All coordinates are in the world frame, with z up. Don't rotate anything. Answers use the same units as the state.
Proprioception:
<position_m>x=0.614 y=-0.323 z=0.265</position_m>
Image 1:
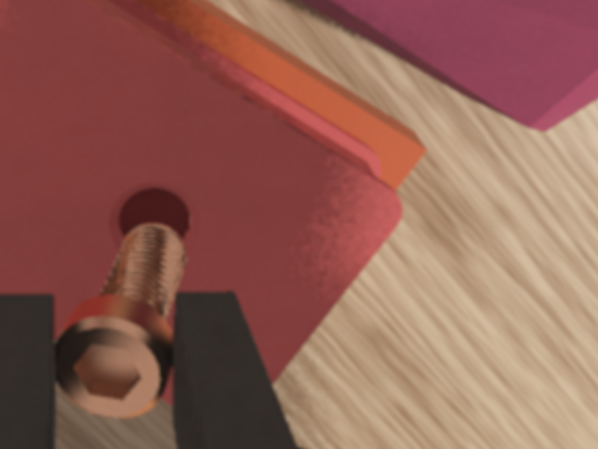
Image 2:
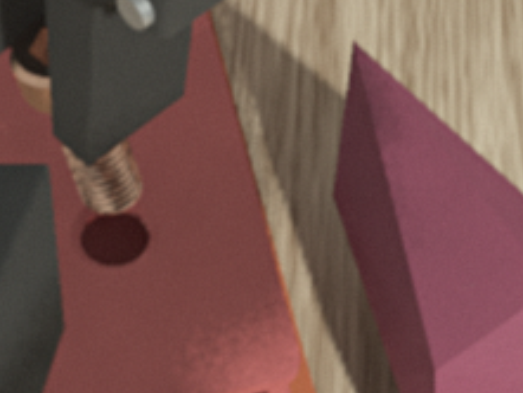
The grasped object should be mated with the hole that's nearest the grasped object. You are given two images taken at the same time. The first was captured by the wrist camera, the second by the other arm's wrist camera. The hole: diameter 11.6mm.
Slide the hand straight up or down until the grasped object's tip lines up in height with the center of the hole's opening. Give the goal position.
x=0.614 y=-0.323 z=0.253
